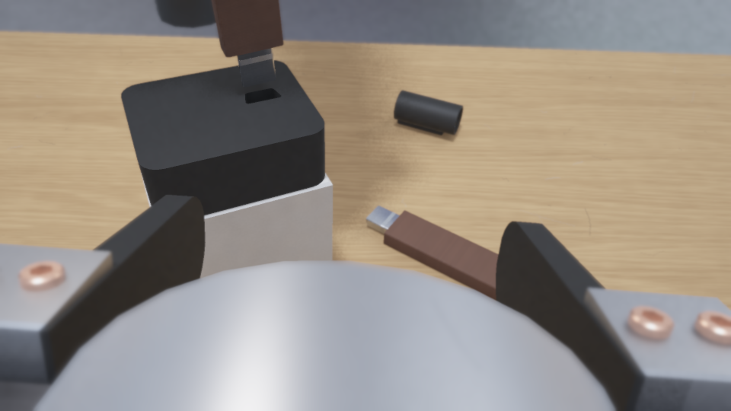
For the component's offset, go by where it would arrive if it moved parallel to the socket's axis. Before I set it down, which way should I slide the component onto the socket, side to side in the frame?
Right

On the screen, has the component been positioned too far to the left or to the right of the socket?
It has been positioned too far to the left.

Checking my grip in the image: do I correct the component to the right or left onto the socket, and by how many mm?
Right, 0.8 mm

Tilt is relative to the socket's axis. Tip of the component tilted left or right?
Right

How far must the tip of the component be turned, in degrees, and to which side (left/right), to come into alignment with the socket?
3 degrees, left

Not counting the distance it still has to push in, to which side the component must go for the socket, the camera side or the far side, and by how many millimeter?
To the camera side, 4.2 mm.
